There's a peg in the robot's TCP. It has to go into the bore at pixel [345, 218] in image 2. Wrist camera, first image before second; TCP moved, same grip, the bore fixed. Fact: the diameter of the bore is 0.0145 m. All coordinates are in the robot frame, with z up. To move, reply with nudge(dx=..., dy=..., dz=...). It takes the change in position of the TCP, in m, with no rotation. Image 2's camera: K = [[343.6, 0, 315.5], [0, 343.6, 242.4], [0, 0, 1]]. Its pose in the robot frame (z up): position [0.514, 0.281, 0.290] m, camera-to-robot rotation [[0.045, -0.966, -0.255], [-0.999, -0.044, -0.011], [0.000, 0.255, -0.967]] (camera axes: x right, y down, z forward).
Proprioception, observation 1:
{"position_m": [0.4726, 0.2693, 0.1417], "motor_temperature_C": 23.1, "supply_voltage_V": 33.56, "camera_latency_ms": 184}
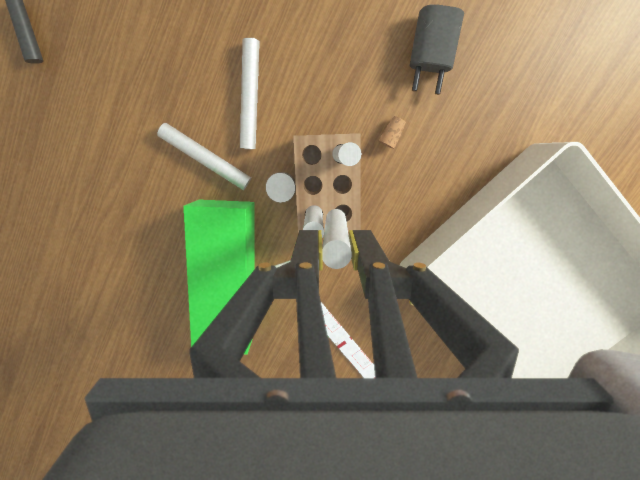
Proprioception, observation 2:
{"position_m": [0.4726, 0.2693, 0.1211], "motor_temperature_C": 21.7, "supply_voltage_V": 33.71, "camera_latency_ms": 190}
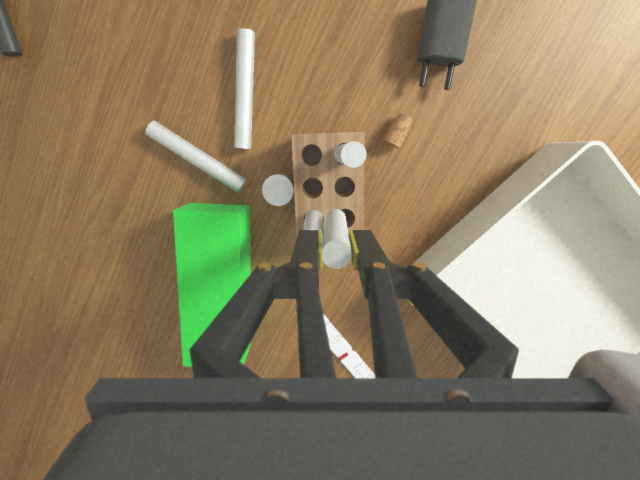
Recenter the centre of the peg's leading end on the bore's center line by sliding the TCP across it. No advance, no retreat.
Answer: nudge(dx=-0.0030, dy=-0.0079, dz=0.0000)
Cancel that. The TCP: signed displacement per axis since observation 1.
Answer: [0.0000, 0.0000, -0.0206]
